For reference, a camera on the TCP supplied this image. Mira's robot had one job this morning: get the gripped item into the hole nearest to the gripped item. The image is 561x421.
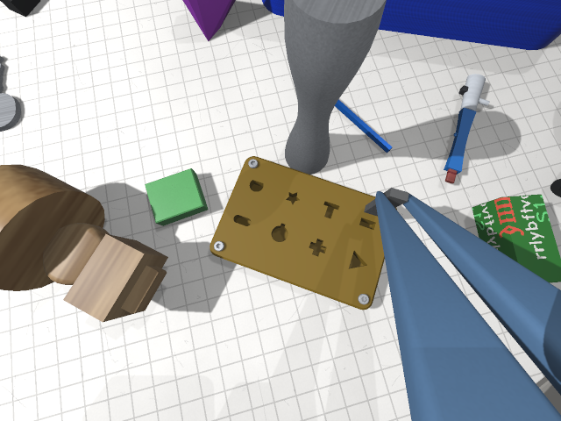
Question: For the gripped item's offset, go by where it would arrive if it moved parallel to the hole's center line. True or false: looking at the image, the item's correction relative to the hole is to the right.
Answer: False
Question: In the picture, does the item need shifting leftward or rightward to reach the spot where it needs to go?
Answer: It needs shifting leftward.
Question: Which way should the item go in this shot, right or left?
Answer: It should go left.
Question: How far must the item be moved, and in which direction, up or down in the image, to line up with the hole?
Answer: 6.6 mm down
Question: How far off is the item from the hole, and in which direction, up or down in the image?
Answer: 6.6 mm up
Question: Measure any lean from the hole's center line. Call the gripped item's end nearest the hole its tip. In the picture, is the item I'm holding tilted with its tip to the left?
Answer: Yes
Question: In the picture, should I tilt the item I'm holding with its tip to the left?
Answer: No
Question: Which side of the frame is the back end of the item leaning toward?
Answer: Right
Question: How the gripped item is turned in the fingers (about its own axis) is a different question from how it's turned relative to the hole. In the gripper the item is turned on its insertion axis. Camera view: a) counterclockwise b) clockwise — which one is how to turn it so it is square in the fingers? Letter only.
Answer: a
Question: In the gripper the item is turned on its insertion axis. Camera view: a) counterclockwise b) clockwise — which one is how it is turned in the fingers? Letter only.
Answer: b
